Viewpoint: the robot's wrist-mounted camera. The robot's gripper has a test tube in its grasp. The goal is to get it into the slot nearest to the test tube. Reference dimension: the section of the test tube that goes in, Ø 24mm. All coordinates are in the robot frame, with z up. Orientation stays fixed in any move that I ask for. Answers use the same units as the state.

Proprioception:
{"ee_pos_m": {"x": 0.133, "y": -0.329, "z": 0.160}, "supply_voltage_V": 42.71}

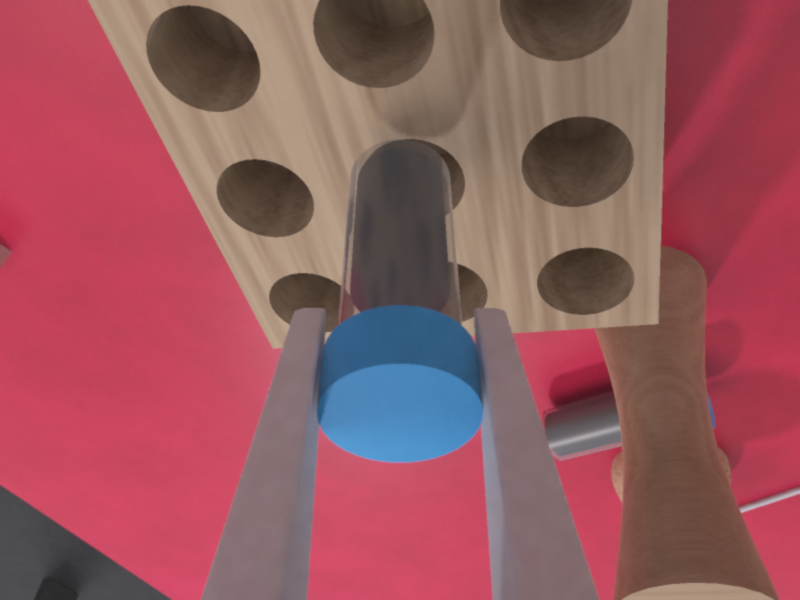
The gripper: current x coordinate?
0.133
